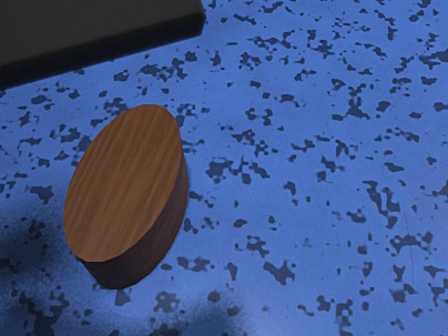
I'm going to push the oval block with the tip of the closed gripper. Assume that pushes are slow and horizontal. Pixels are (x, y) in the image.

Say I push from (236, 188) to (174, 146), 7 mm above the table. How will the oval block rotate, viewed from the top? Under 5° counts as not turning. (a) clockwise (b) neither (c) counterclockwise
c
